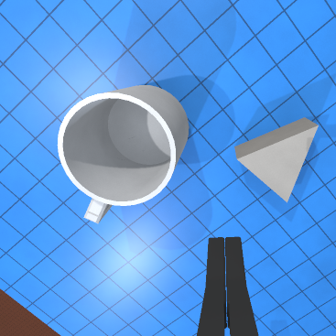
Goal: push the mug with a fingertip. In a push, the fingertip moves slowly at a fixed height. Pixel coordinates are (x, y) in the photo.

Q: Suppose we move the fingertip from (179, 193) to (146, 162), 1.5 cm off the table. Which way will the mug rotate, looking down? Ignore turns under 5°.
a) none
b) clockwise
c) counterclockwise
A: b
